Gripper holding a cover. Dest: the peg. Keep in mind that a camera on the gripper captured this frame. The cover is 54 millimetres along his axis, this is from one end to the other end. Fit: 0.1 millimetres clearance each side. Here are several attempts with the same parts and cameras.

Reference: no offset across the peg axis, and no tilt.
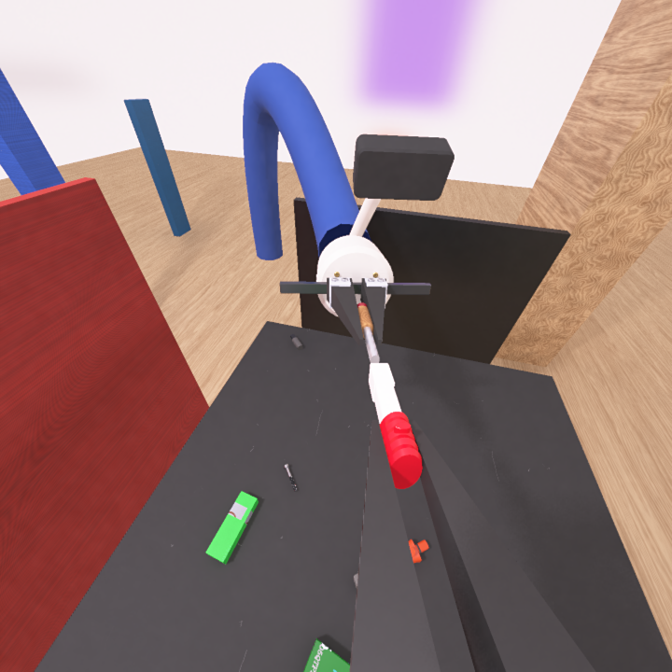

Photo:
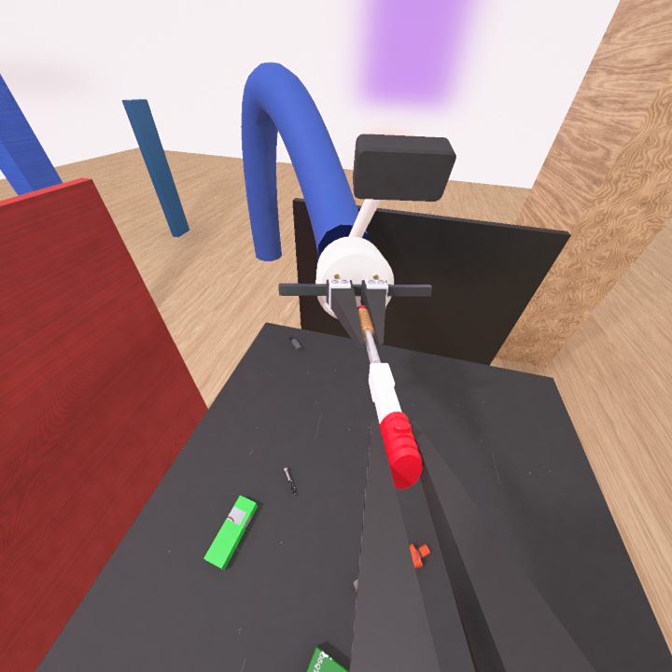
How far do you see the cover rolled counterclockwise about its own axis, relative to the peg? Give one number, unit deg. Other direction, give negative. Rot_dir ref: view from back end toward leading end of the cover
0.0

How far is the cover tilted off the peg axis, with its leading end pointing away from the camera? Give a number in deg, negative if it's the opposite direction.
0.0

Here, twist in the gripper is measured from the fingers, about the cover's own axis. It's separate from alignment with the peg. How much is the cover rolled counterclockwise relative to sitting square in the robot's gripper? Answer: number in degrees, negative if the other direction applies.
0.0

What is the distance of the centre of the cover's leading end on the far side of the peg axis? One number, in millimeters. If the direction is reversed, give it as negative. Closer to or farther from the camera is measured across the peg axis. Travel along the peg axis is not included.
0
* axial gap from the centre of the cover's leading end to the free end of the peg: 6 mm

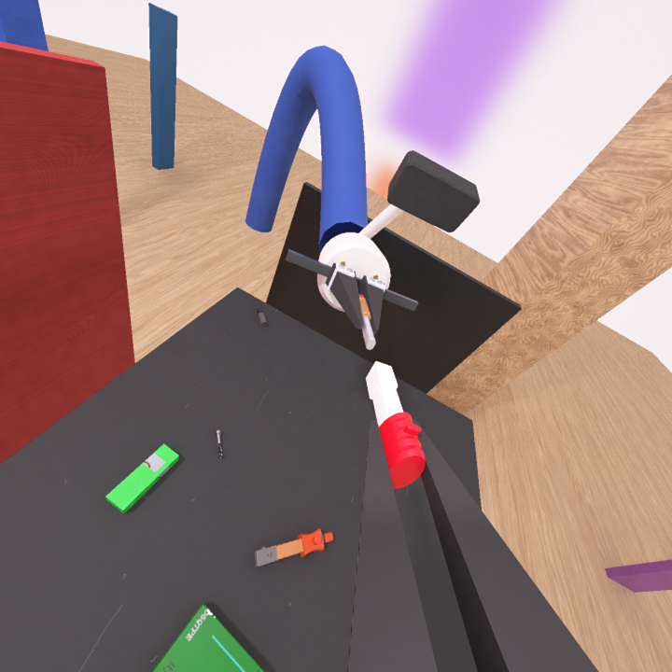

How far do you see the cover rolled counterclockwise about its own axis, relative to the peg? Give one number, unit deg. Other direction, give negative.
0.0

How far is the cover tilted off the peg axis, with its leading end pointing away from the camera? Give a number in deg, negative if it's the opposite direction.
-0.1

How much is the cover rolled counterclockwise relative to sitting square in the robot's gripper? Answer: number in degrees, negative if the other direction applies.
-21.6

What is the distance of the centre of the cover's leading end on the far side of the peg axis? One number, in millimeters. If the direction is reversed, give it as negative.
0
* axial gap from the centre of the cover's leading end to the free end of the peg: 27 mm

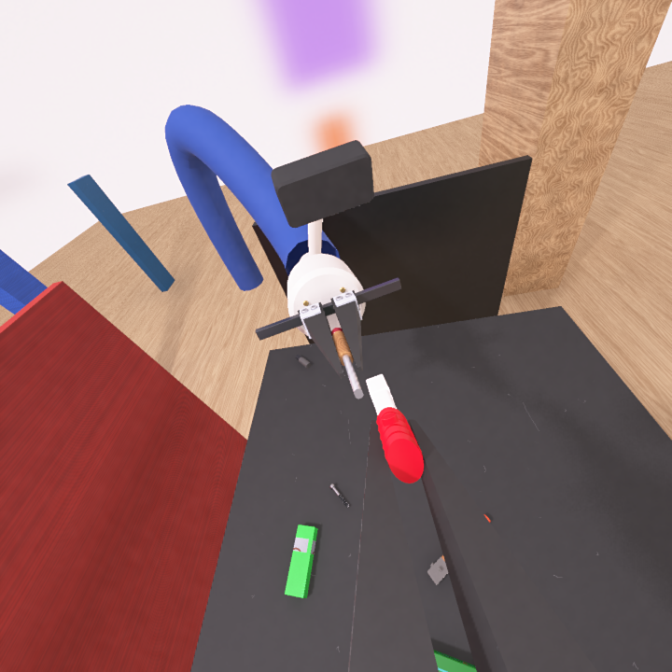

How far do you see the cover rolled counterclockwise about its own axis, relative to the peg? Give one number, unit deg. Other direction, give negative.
2.1

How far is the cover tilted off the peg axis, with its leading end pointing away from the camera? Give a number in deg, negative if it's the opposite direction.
15.7

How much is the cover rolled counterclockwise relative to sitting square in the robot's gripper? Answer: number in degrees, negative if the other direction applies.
21.9

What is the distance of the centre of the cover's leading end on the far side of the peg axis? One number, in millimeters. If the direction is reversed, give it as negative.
-4
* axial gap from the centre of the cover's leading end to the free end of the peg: 4 mm

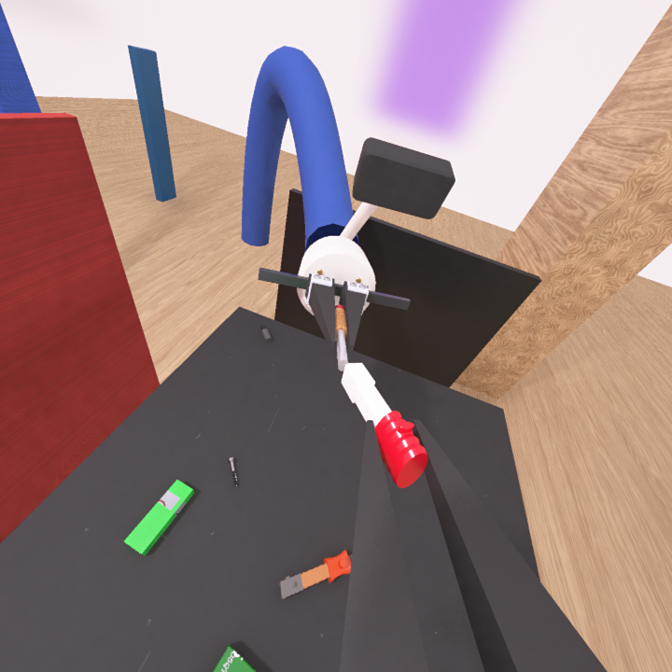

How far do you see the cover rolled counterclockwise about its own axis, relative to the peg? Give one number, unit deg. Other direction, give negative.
2.3

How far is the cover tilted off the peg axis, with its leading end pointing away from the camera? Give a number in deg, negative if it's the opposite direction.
-4.7

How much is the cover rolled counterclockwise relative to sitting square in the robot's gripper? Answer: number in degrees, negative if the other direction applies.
-9.9

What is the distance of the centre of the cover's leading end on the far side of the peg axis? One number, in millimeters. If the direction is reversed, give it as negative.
-1
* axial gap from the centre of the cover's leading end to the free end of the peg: 8 mm

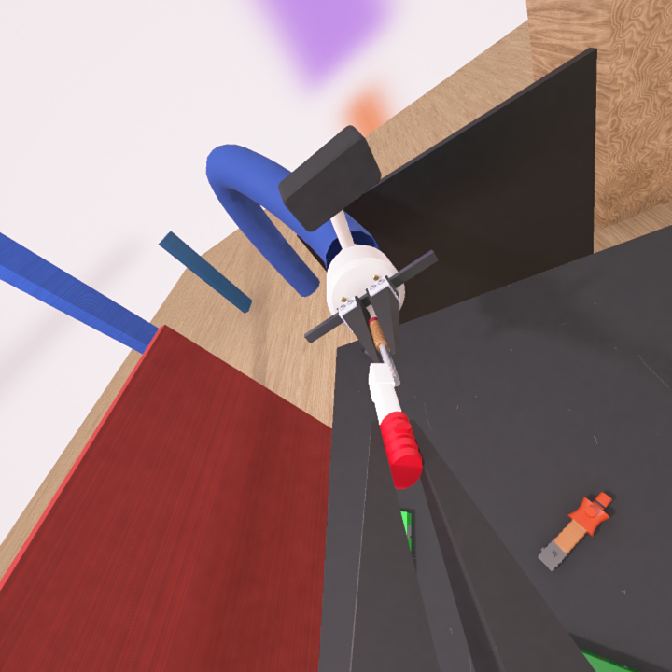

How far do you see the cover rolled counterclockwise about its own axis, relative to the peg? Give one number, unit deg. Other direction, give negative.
-38.1

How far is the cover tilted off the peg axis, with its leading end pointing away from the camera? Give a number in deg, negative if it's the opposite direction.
0.0

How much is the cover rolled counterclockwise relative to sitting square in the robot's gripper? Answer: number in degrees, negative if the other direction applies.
-1.2

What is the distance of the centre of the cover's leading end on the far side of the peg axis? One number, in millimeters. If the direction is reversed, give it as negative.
-10
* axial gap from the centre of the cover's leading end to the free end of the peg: 2 mm

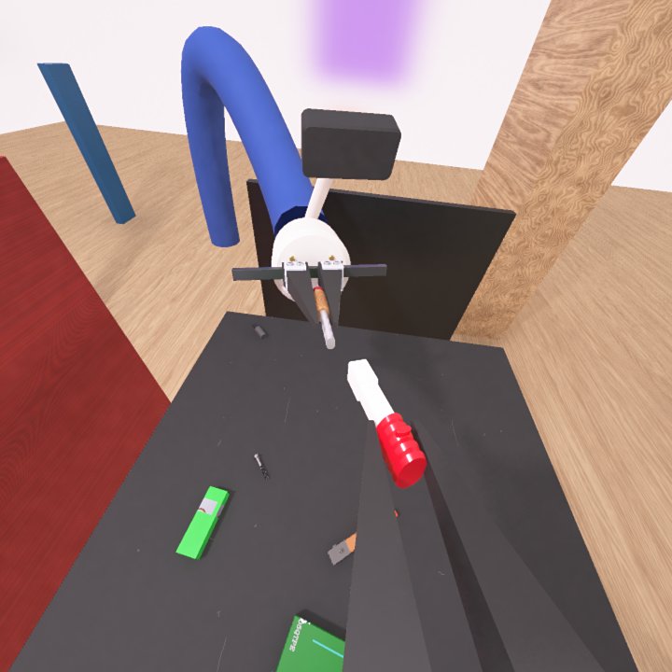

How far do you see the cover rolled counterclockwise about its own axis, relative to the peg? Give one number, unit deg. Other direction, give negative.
-0.4

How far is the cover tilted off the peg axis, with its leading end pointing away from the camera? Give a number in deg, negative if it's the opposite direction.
-4.4

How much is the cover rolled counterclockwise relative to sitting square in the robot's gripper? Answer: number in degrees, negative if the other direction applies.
-1.1

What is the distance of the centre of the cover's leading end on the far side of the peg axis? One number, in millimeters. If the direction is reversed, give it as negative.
6
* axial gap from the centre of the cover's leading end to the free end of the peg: 19 mm

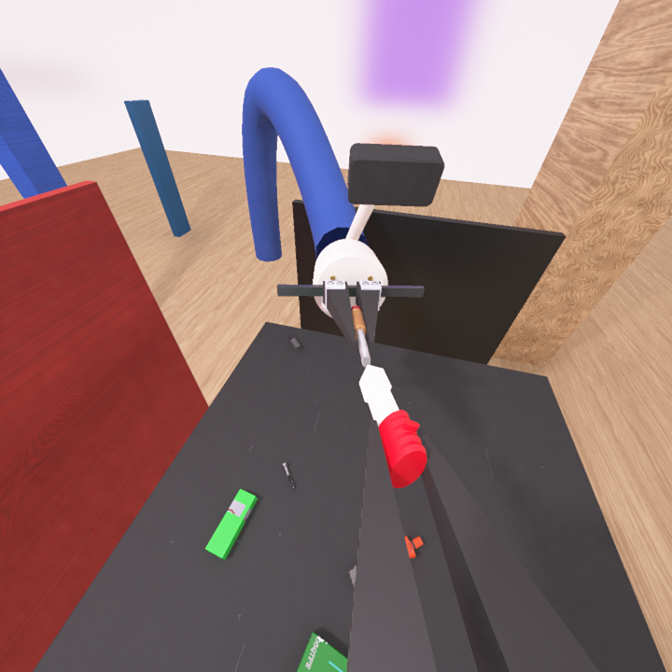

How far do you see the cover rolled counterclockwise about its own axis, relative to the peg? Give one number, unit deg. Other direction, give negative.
-19.3

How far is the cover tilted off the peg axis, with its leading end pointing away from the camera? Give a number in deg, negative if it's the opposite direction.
1.9

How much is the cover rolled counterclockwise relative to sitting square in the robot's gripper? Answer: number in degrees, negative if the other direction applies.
-19.2

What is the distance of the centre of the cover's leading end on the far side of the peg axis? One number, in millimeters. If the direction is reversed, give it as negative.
-3
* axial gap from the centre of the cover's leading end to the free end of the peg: 16 mm
